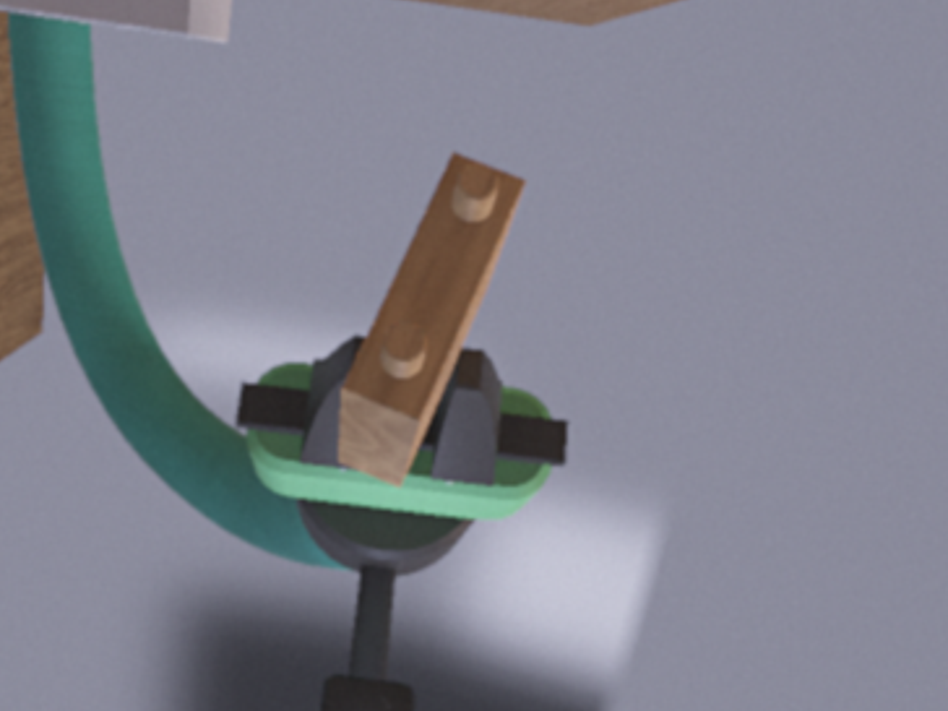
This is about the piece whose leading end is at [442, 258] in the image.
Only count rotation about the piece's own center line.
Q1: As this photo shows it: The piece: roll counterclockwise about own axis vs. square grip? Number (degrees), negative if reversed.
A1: -17
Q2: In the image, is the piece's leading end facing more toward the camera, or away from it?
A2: Toward
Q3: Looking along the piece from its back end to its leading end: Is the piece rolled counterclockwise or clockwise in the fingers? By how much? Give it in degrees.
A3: Counterclockwise, 17°
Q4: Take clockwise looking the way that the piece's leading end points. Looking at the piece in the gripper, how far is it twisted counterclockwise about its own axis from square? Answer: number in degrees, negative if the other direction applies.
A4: 17
